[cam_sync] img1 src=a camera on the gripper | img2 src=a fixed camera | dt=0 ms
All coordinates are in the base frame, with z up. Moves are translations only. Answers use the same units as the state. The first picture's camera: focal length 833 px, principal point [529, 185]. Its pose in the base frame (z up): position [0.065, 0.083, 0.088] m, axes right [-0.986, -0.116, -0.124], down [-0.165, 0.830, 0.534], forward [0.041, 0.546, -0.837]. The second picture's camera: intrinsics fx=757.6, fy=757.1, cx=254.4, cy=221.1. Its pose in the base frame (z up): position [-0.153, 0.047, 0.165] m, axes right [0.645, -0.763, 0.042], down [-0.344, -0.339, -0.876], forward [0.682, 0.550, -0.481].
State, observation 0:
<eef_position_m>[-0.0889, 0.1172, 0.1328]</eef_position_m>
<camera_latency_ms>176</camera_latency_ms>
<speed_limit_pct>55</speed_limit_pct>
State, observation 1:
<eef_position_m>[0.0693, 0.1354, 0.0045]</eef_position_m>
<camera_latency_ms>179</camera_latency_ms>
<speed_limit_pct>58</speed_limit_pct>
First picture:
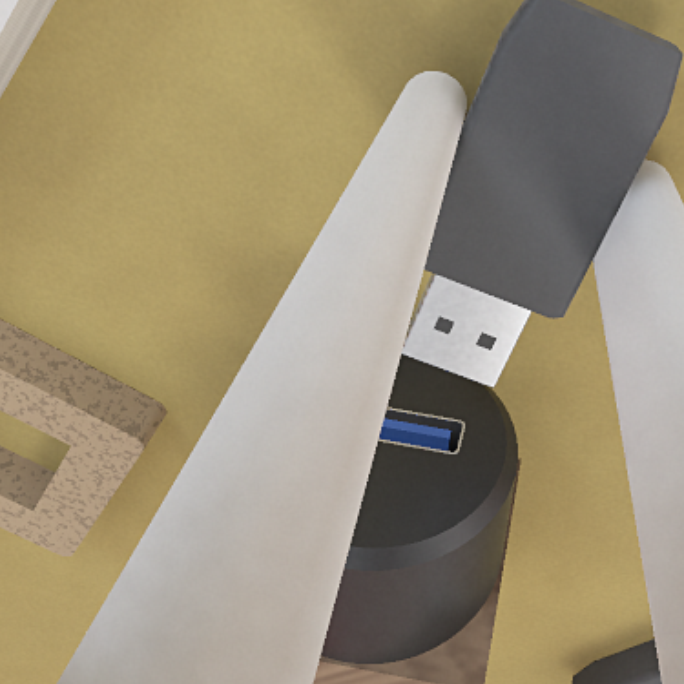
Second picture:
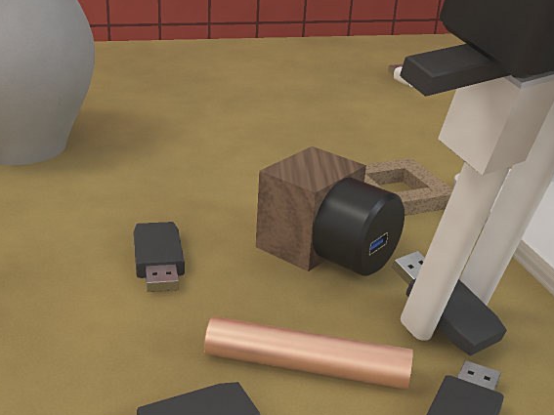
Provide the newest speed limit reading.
58%

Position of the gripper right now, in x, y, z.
[0.0693, 0.1354, 0.0045]

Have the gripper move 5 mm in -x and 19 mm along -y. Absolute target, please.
[0.0643, 0.1164, 0.0045]

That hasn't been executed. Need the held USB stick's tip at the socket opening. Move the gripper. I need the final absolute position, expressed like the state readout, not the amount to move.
[0.0733, 0.1494, 0.0038]
